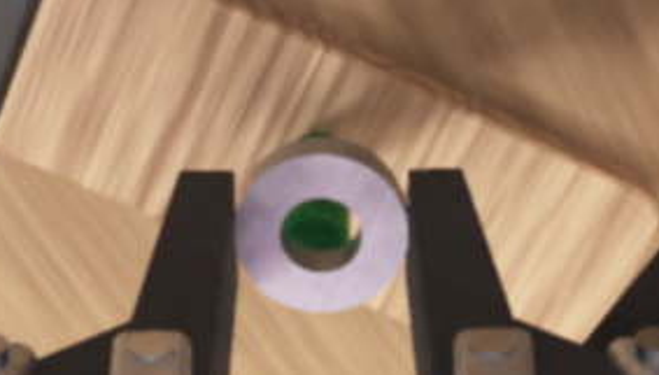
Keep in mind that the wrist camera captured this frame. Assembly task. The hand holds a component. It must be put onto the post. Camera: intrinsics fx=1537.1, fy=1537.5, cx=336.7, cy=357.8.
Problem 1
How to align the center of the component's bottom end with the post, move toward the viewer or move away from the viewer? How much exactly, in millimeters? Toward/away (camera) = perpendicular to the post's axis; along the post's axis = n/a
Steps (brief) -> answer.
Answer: Leading end at (321, 215), post at (313, 244)
Gap along the axis ≈ 4.9 mm
Pushed straight on, it lands at (322, 198)
Its miss has a component of 46.9 px toward the viewer
Scale that way ≈ 7.39 px/mm
Offset = 46.9 / 7.39 = 6.3 mm
Answer: Away, 6.3 mm
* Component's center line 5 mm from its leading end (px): (321, 233)
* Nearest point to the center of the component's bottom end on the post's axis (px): (312, 262)
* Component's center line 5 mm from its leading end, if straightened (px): (321, 233)
